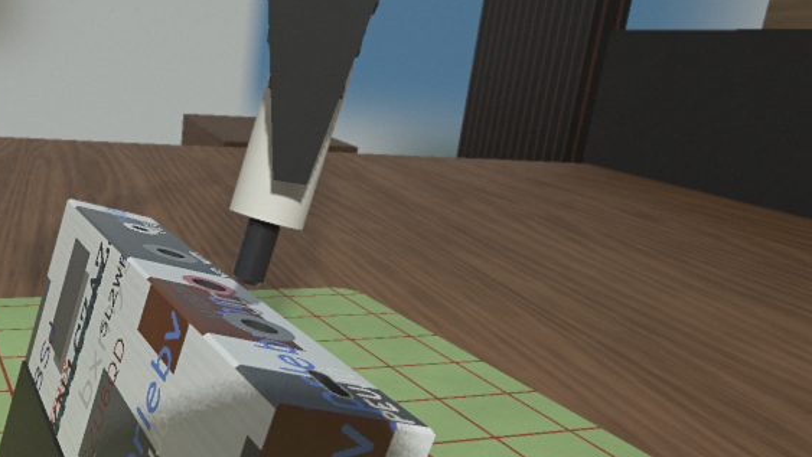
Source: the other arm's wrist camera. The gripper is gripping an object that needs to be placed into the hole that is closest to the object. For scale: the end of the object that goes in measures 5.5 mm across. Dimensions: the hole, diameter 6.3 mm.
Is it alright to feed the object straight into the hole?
Not yet. Tilt the object's tail end 2° toward the viewer, pivoting on its tip. Shift the object 4.2 mm to the right and 4.0 mm toward the viewer. Then push it straight in.
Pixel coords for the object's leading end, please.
(246, 282)
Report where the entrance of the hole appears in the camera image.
(259, 326)
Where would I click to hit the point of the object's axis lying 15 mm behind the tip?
(273, 195)
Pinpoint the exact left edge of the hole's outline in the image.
(240, 320)
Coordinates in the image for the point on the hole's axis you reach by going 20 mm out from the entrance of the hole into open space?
(298, 208)
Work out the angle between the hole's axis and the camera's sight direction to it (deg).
77°
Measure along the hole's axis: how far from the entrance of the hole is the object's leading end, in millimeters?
5.6 mm
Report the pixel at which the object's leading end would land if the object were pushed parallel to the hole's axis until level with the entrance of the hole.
(236, 313)
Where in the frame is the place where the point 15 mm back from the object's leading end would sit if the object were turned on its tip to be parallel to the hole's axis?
(274, 195)
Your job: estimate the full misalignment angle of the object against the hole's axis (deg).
3°
